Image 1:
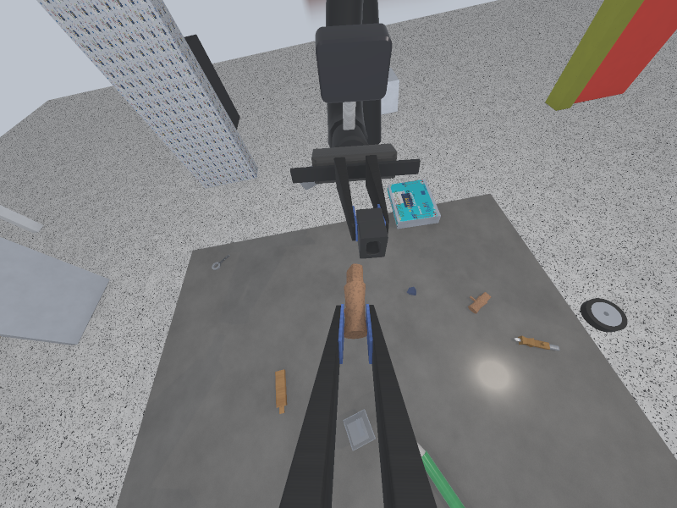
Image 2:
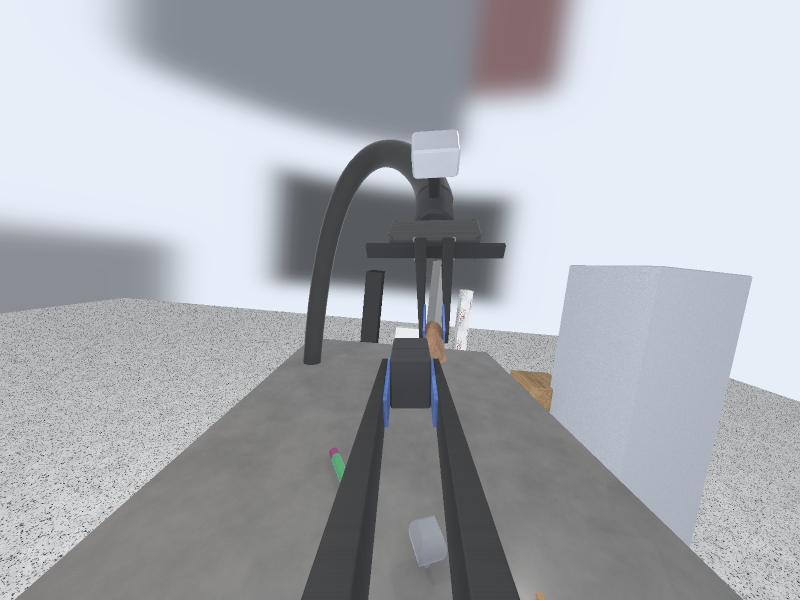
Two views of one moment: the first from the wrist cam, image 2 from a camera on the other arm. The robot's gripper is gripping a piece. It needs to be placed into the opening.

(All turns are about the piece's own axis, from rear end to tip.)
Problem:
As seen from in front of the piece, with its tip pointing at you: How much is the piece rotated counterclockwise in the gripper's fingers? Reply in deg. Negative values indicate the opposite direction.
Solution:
23

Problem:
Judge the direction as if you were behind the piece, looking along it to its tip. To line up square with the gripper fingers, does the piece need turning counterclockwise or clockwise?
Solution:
counterclockwise
